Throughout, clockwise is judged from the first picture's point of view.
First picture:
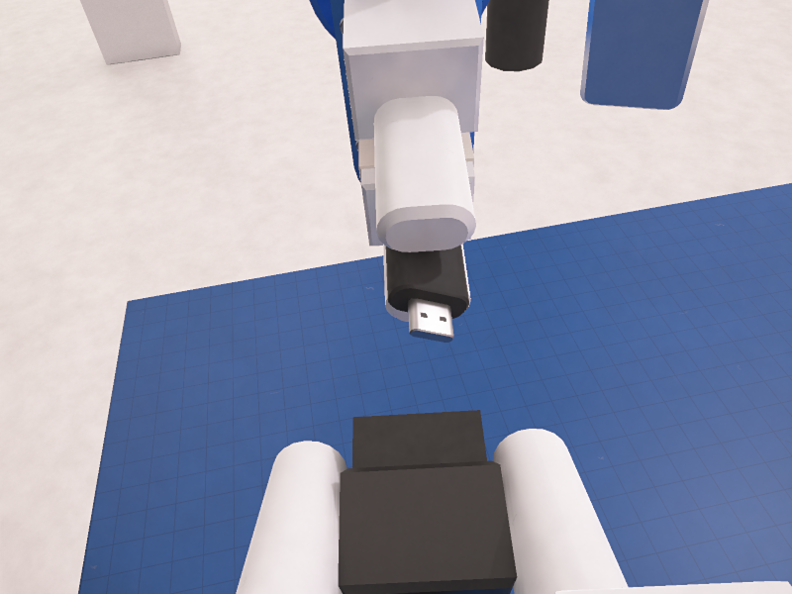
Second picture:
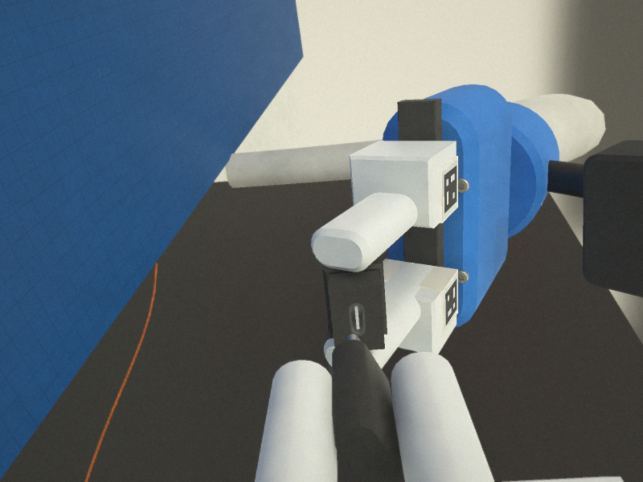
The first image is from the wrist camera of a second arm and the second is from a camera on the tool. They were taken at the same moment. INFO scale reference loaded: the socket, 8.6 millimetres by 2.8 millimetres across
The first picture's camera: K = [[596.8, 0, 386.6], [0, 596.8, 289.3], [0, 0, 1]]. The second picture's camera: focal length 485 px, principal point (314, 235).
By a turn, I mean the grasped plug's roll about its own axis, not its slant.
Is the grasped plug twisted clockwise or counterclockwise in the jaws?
clockwise
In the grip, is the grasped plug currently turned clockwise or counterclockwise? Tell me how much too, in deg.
clockwise, 24°
